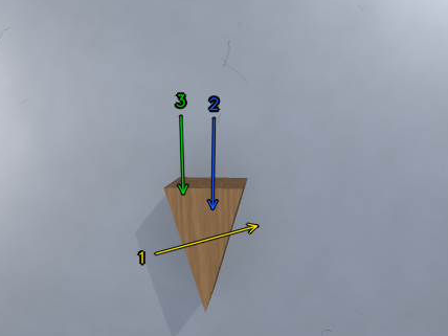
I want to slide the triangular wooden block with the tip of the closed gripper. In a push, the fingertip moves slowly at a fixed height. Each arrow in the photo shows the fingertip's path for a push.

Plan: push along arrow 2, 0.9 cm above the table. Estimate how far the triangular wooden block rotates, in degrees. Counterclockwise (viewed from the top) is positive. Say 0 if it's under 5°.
0
